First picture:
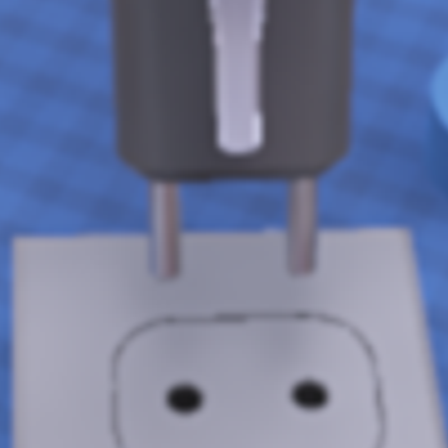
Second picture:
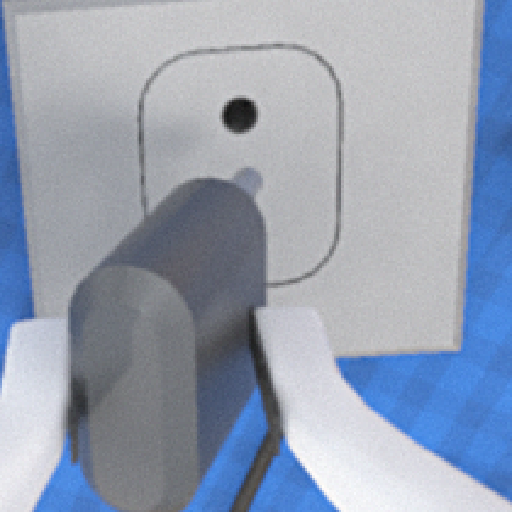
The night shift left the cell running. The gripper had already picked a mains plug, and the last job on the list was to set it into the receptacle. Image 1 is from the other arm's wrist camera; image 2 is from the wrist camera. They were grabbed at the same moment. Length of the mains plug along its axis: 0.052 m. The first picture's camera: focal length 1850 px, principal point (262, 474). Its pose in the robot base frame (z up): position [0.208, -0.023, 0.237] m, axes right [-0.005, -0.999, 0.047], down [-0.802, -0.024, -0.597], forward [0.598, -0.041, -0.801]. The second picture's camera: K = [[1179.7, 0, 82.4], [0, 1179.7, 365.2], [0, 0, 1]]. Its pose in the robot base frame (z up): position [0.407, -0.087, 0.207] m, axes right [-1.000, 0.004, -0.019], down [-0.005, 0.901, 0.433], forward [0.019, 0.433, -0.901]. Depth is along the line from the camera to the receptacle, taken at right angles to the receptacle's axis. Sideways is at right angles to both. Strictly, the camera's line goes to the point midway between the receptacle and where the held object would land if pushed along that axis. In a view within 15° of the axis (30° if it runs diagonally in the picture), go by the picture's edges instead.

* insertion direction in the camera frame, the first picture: [-0.05, 0.60, 0.80]
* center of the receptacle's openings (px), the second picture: (241, 173)
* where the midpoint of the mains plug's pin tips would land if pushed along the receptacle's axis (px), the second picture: (232, 190)
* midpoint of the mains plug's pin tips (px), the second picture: (249, 244)
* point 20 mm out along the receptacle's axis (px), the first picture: (253, 308)

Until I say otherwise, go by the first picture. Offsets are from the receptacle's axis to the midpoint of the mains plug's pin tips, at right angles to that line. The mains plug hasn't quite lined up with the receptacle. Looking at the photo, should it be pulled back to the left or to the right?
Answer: It should be pulled back to the right.

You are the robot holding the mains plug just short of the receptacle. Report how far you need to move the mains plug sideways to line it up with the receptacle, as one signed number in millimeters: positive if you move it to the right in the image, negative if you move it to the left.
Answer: +3.1 mm
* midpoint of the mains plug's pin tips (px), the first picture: (233, 273)

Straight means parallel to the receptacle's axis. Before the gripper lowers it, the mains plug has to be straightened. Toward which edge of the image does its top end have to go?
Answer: Right

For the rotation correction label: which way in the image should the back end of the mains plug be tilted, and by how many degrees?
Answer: Right, 3.0°

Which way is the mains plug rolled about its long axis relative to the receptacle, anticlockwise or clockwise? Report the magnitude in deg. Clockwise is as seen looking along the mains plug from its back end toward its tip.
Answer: clockwise, 0.9°
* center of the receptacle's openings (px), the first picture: (247, 396)
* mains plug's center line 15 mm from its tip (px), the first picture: (233, 173)
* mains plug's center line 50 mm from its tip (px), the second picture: (129, 405)

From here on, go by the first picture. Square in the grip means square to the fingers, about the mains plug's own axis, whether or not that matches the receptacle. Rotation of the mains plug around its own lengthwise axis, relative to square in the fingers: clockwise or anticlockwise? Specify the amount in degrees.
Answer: anticlockwise, 0.2°

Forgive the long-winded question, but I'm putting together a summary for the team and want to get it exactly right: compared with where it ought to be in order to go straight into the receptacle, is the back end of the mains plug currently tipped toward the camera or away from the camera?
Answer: Away

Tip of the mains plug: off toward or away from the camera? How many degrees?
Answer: Toward, 21.1°
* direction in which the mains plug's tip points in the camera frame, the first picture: [0.00, 0.85, 0.53]

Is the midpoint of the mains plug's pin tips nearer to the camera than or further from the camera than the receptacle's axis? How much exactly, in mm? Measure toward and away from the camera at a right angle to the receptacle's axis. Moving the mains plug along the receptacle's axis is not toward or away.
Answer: further, 1.1 mm

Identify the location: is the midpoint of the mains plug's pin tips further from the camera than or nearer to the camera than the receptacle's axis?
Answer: further
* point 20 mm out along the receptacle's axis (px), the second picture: (254, 211)
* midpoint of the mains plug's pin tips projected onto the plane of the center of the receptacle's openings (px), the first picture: (227, 389)

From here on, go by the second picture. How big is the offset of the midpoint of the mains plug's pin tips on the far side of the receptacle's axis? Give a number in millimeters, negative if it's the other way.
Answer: 2.4

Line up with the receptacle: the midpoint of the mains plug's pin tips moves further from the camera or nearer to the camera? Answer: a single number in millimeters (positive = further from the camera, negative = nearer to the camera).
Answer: -2.4
